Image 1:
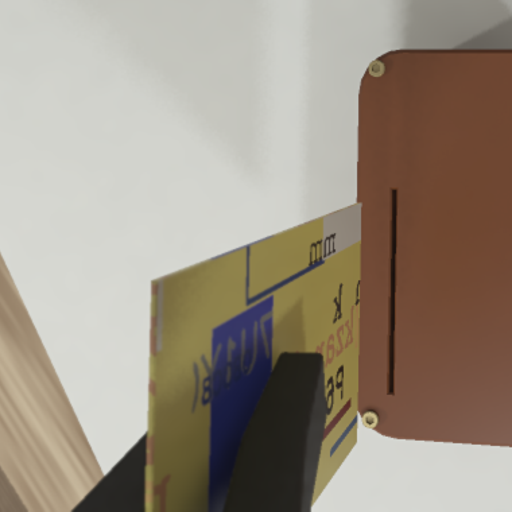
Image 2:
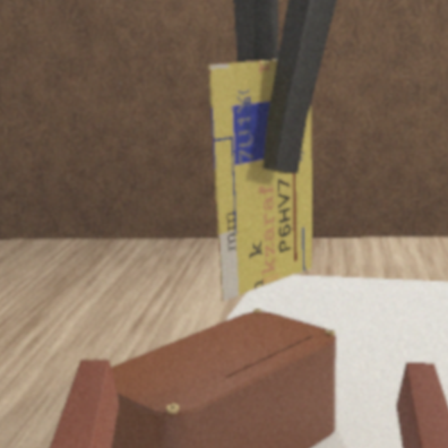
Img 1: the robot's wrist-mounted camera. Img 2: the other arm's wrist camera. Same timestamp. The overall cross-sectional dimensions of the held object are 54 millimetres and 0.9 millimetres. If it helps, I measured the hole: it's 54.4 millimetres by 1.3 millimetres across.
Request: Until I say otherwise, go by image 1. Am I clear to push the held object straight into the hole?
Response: Yes. It's lined up and straight, so slide it straight in.
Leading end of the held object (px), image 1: (357, 321)
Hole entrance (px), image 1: (392, 290)
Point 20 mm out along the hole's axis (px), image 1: (372, 308)
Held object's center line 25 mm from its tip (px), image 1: (320, 354)
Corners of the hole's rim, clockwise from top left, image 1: (391, 193), (396, 193), (393, 389), (388, 389)
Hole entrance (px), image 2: (271, 354)
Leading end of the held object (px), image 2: (269, 283)
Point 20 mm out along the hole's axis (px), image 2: (270, 310)
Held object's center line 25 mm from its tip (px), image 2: (267, 223)
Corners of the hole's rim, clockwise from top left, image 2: (226, 375), (309, 336), (311, 336), (229, 376)
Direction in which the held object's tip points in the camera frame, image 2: [0.03, 0.93, 0.36]
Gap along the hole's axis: 31.9 mm
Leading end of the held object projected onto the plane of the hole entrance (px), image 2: (271, 354)
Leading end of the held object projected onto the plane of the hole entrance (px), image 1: (392, 290)
